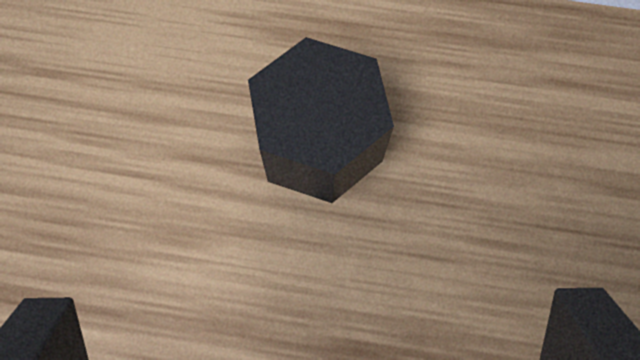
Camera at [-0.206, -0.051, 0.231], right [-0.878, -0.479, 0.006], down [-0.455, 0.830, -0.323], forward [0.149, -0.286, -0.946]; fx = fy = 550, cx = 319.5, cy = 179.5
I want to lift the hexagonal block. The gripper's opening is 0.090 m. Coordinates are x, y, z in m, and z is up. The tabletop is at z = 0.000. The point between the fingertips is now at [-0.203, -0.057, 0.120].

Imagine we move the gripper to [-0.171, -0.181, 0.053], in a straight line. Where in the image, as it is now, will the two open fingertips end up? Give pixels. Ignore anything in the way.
[279, 10] and [513, 7]

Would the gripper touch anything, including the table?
No

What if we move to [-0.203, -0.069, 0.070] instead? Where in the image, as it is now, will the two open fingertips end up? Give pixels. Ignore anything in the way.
[178, 309] and [491, 303]

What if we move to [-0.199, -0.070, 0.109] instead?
[124, 279] and [528, 271]

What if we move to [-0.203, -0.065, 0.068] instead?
[173, 323] and [484, 317]

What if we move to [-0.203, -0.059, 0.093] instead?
[134, 334] and [506, 327]
